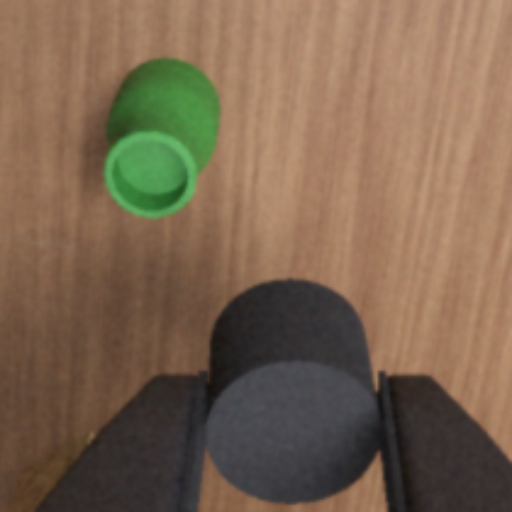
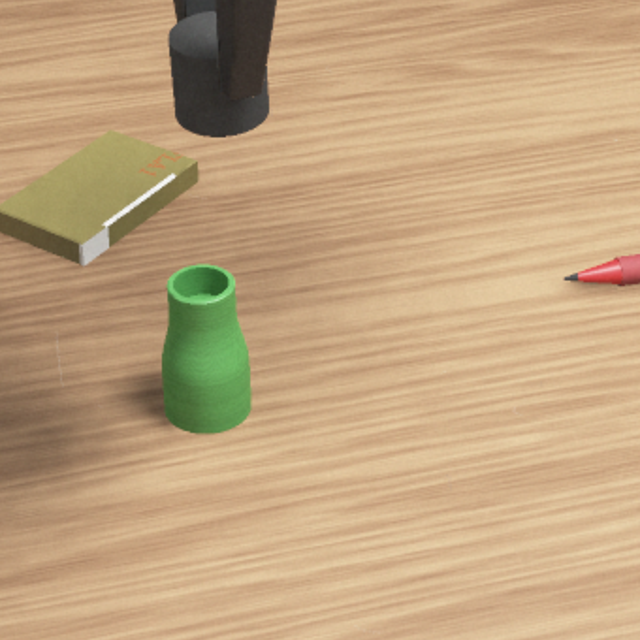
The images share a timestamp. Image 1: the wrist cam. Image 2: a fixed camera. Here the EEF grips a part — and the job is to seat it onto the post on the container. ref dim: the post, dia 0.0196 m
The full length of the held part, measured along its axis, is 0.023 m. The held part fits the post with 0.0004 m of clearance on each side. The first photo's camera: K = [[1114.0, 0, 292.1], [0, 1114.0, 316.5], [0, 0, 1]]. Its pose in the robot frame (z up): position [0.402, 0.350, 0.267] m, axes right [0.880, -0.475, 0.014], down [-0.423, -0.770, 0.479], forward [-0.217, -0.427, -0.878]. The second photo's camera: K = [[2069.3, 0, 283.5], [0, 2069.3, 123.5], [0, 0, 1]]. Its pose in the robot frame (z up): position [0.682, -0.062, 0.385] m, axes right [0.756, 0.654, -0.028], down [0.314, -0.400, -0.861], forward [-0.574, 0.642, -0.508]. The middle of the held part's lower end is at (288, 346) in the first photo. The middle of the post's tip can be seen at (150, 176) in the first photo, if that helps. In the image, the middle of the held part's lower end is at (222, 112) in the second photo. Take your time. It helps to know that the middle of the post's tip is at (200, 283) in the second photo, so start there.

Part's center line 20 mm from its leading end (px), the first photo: (293, 422)
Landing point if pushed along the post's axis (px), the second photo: (233, 337)
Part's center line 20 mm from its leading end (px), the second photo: (217, 45)
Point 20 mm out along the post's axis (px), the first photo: (140, 213)
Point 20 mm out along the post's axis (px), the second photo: (197, 224)
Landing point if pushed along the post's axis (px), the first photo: (284, 176)
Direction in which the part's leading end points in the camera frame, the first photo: [-0.04, -0.51, 0.86]
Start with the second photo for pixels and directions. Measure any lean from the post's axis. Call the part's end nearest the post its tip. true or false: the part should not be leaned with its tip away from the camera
true
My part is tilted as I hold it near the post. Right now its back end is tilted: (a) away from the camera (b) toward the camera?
b
